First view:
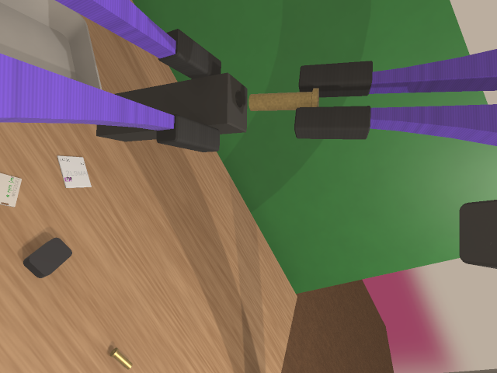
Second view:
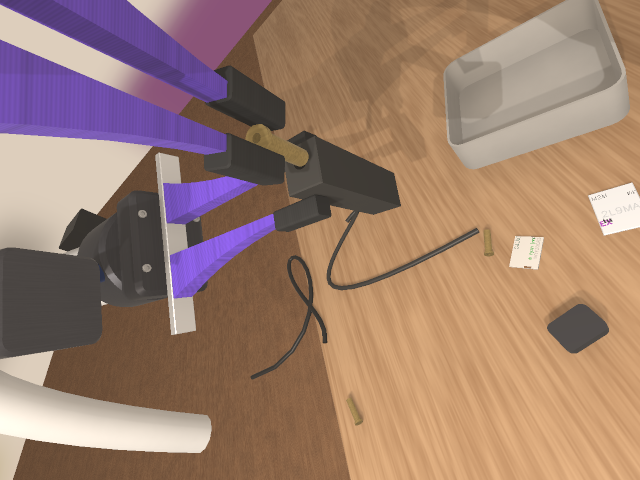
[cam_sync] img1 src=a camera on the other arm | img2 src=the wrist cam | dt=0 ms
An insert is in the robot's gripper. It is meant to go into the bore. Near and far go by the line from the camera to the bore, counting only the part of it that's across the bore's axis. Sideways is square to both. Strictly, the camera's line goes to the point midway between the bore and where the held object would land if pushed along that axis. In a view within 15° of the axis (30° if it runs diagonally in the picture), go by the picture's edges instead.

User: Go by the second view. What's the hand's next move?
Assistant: Tilt the insert's rear end 2.0° down in the image and 7.7° away from the camera, pivoting on its tip. Shift the insert 1.3 mm down in the image and 3.4 mm away from the camera. Then guide it straight in.
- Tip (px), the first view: [251, 102]
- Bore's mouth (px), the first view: [239, 98]
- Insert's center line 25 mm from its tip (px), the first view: [313, 100]
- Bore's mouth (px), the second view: [300, 160]
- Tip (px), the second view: [300, 157]
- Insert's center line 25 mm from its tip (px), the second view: [260, 139]
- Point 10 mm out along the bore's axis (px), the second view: [283, 154]
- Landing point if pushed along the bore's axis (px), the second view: [307, 160]
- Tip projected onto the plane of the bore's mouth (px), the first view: [242, 103]
